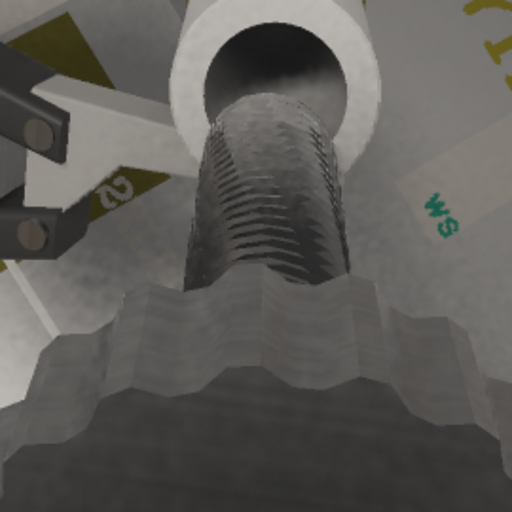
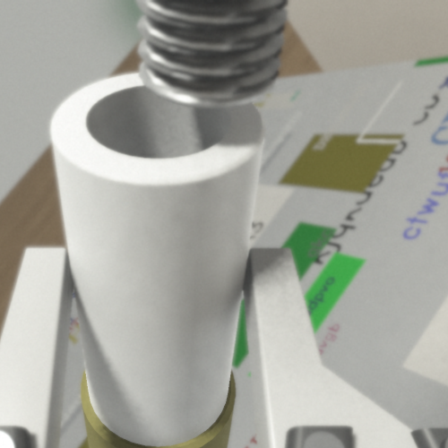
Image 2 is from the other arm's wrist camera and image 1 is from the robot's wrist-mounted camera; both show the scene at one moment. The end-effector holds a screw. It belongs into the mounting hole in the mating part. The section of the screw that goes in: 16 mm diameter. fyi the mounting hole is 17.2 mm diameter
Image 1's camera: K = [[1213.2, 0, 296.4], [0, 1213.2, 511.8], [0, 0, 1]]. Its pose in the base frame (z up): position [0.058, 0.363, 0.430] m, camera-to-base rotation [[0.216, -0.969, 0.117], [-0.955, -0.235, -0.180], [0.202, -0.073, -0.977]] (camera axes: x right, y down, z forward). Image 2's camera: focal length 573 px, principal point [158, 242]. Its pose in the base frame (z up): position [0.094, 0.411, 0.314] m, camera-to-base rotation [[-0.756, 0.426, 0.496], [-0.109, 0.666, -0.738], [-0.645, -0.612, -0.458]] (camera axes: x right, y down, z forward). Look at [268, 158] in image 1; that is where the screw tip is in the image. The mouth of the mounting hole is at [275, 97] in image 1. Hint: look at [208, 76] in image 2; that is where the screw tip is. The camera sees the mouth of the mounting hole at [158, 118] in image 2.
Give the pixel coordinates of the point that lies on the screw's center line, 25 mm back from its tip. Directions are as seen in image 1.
[268, 240]
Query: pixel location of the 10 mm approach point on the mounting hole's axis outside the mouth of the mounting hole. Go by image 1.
[275, 123]
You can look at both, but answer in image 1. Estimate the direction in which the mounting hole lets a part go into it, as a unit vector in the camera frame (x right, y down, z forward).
[-0.01, -0.57, 0.82]
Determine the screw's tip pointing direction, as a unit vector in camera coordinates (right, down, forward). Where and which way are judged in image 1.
[-0.02, -0.57, 0.82]
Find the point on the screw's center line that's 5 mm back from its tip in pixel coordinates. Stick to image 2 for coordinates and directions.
[210, 32]
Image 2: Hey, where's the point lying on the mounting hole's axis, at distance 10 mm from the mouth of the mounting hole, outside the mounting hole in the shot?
[158, 35]
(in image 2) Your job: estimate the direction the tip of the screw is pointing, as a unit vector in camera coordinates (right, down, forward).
[0.00, 0.74, 0.67]
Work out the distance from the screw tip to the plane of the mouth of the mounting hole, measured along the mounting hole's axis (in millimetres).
5.1
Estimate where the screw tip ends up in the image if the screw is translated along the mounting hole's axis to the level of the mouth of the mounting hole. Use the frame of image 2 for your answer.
[205, 117]
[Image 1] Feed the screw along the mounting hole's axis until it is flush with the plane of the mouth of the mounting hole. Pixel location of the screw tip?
[269, 144]
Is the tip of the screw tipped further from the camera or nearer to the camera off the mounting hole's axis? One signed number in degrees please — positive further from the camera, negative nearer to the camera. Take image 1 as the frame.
0
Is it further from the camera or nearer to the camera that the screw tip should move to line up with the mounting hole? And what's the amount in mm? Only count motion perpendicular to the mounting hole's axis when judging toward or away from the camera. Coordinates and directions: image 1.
5.6 mm nearer
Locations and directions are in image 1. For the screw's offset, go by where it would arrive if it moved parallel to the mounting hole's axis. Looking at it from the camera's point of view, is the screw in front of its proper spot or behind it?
behind
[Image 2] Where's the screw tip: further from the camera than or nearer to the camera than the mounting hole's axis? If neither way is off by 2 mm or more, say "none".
none
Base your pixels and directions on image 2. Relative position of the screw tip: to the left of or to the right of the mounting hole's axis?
right
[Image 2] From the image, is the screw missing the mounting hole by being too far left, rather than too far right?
No
